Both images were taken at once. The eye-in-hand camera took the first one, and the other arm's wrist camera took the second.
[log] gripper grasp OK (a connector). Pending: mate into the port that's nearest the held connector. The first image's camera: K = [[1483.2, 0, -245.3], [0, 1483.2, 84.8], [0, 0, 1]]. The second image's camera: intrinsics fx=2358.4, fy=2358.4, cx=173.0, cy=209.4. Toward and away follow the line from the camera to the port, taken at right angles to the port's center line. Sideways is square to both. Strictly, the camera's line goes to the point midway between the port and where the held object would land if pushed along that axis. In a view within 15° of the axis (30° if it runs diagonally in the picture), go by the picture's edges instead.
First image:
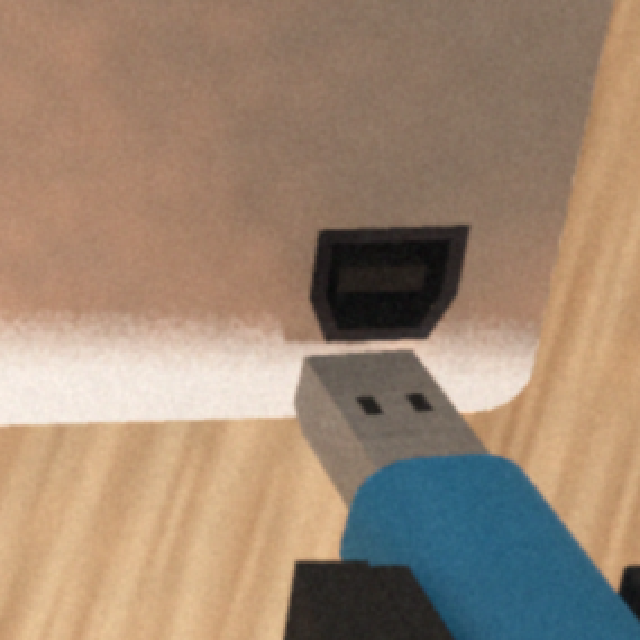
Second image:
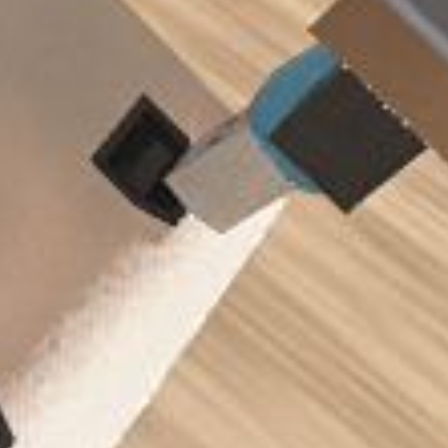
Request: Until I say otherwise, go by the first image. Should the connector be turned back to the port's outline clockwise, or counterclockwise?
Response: counterclockwise
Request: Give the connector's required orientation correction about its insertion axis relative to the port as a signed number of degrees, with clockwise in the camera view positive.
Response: -3°
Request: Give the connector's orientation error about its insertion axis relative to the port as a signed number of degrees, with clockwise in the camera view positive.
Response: 3°
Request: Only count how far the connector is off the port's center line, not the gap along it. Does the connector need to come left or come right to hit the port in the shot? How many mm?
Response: Right, 6.1 mm
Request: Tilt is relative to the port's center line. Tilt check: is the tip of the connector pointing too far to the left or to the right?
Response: left
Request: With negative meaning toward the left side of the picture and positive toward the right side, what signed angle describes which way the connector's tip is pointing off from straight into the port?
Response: -4°
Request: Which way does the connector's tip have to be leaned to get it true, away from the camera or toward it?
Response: Away
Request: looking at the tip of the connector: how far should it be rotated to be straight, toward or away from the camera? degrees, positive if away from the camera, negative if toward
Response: +6°
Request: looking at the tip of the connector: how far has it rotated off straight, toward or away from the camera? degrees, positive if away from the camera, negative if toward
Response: -6°
